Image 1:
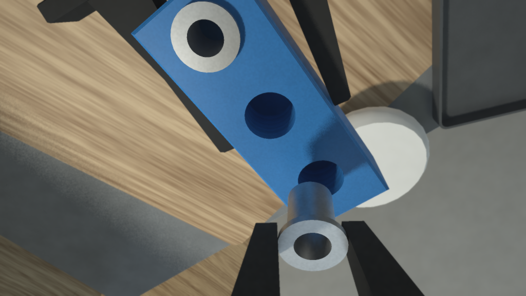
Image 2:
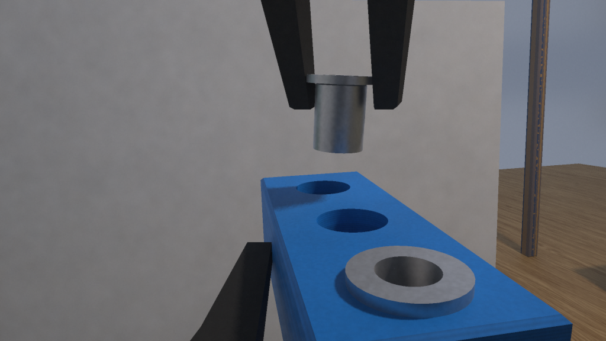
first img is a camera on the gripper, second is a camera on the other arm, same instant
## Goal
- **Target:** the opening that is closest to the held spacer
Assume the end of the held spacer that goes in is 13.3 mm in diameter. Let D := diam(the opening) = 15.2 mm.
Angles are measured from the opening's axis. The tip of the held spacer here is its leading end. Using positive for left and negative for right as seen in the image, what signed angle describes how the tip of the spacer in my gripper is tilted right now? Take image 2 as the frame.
4°
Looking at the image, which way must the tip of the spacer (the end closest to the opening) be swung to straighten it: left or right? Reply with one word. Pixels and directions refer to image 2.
right
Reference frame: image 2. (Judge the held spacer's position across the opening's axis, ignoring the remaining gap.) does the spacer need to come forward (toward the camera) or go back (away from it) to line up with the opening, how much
back, 2.5 mm
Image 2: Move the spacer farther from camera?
Yes
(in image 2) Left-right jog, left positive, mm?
4.2 mm
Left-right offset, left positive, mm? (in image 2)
-4.2 mm
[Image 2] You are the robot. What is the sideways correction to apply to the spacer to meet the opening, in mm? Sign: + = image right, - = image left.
-4.2 mm
